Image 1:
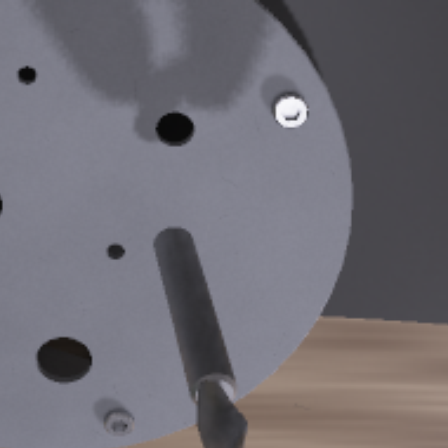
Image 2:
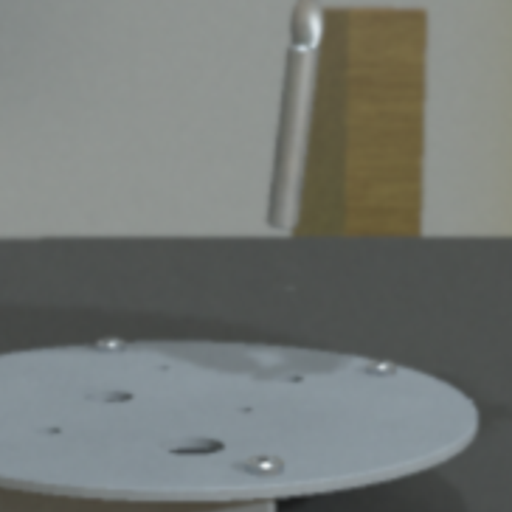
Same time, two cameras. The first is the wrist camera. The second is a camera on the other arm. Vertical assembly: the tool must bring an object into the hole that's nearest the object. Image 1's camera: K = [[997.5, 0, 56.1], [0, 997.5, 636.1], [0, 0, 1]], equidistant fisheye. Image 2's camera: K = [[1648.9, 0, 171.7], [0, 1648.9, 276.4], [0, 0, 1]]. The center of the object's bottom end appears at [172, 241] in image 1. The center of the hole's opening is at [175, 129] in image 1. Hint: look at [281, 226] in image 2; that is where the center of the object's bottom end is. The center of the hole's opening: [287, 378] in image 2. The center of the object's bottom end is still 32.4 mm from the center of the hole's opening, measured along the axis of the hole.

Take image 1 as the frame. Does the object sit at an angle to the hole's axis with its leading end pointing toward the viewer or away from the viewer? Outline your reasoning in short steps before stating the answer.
If it were straight, the object would be seen about 28° from end-on
It's seen about 34° from end-on
Its back end leans 34 - 28 = 6° away from the viewer, so its leading end points toward the viewer
Answer: toward
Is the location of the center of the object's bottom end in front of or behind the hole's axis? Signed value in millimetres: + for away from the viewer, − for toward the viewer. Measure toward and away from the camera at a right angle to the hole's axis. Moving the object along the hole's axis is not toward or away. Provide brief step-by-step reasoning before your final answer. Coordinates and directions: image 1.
Image 1: leading end at [172, 241], hole at [175, 129]
Image 2: leading end at [281, 226], hole at [287, 378]
Let g be the gap along the axis, d the offset away from image 1's camera, and s the offset to the right in image 1
s ≈ -3.1 mm
In image 1 it looks 17.2 mm out along the axis: 0.37 g + 0.93 d + 0.02 s = 17.2
In image 2 it looks 30.1 mm out along the axis: 0.97 g - 0.22 d + 0.06 s = 30.1
Solving: g = 32.5 mm, d = 5.6 mm
Answer: 5.6
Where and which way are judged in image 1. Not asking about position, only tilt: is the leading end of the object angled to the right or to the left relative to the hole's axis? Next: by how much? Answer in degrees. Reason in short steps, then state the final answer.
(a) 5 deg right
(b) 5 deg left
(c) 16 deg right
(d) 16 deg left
Leading end at [172, 241]
30 mm back along its center line: [206, 365]
If it were straight, that would be at [185, 348]
The difference has a component of 19.3 px to the right
At about 7.64 px/mm, that's 19.3 / 7.64 = 2.5 mm
Its back end leans asin(2.5 / 30) = 5° that way, so its leading end points to the left
Answer: b
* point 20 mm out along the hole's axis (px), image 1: [182, 173]
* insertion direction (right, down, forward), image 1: [0.04, -0.77, 0.64]
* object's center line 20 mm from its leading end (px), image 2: [293, 126]
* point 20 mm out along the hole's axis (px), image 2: [288, 282]
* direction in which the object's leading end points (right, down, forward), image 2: [-0.10, 0.96, 0.25]
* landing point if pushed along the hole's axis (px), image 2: [279, 385]
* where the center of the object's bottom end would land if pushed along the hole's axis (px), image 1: [162, 160]
